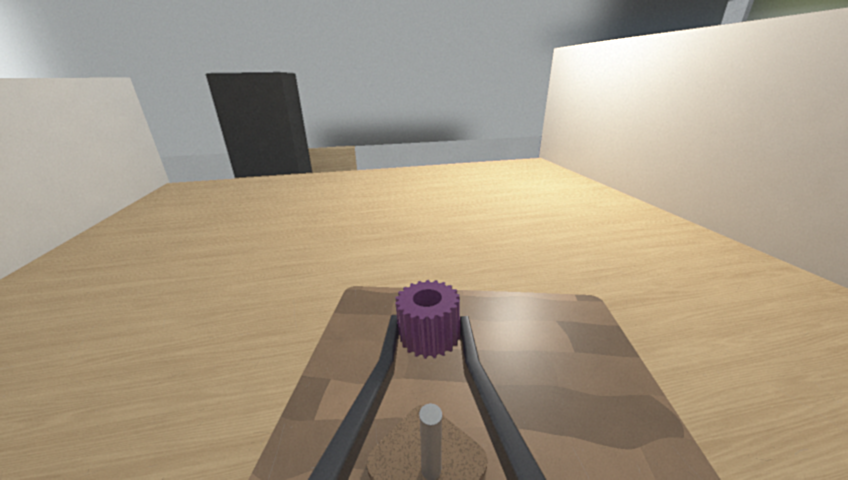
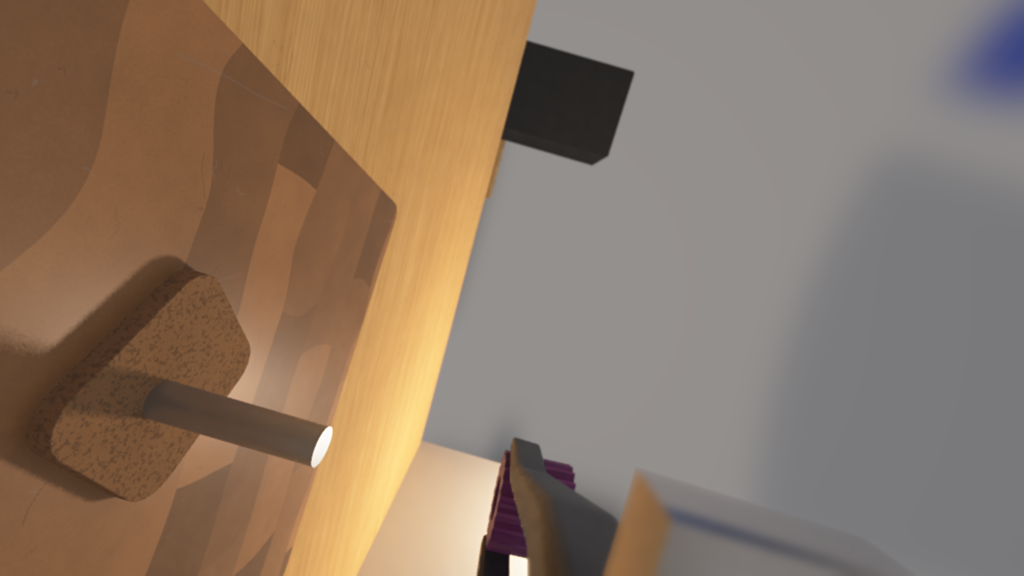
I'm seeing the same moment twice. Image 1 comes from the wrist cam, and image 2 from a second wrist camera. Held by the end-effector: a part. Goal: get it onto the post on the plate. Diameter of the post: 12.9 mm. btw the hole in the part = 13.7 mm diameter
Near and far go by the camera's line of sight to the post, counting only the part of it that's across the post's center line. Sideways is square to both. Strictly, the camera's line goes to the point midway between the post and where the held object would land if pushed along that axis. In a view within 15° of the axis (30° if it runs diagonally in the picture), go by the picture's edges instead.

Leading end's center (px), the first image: (430, 335)
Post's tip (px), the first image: (430, 413)
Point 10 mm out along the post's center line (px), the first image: (430, 402)
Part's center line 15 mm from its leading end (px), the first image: (428, 310)
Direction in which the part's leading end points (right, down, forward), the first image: [0.07, 0.90, 0.43]
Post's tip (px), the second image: (322, 446)
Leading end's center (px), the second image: (495, 497)
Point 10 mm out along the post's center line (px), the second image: (351, 455)
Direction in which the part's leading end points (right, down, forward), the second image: [-0.97, -0.23, -0.01]
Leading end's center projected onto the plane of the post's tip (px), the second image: (322, 446)
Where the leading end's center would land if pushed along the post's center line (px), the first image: (430, 413)

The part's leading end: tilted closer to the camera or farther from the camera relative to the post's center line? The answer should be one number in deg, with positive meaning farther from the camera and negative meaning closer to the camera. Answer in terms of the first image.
-1

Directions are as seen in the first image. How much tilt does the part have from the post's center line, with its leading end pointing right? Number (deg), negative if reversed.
+3

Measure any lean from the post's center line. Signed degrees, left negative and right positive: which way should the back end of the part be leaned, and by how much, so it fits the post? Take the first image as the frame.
+3°

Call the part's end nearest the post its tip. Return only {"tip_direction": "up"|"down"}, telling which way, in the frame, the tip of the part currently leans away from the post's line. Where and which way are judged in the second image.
{"tip_direction": "down"}

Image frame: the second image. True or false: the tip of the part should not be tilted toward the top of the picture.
False
